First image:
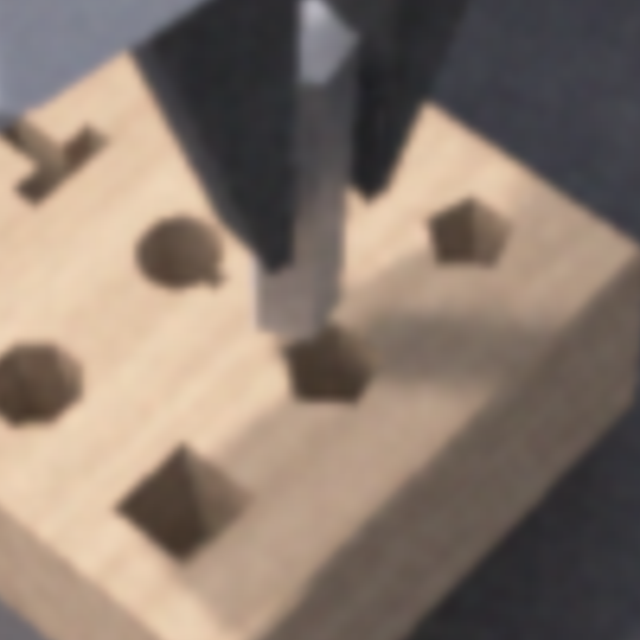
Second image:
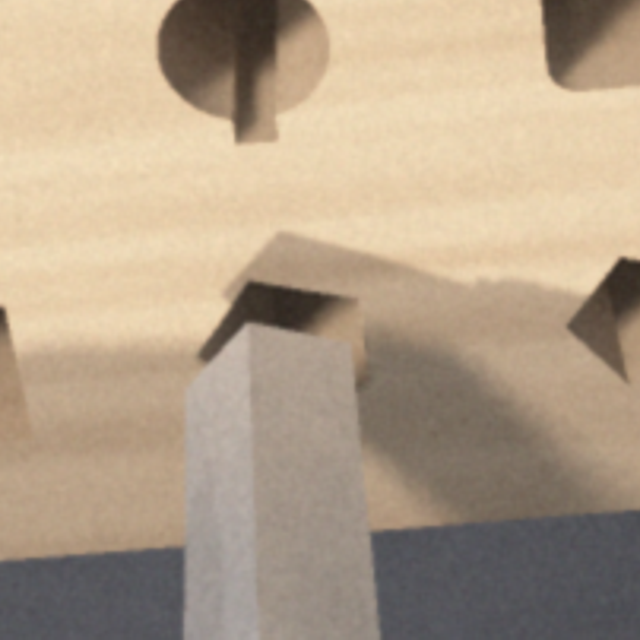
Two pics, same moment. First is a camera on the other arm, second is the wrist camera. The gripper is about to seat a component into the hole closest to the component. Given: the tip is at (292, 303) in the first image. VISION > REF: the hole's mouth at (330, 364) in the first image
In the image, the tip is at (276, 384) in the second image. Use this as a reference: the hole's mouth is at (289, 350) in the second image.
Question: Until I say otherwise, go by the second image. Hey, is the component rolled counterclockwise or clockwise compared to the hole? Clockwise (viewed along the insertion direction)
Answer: Clockwise
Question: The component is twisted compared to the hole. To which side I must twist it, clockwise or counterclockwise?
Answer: Counterclockwise
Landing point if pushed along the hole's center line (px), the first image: (296, 340)
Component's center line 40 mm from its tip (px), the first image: (298, 115)
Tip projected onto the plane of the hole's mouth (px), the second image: (278, 289)
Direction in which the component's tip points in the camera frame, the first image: [-0.05, 0.48, 0.88]
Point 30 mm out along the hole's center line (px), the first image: (318, 234)
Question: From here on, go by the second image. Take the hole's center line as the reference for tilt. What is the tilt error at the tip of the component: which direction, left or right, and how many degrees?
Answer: Left, 3°
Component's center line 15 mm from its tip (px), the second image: (286, 585)
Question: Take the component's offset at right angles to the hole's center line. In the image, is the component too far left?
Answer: Yes
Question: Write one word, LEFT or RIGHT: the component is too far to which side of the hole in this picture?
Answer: LEFT
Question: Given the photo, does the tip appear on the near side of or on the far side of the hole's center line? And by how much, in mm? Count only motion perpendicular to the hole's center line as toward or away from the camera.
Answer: Near side, 6.1 mm
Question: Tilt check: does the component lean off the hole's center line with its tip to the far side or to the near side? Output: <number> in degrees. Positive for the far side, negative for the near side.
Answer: -3
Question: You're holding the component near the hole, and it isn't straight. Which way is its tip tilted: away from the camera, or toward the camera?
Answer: toward
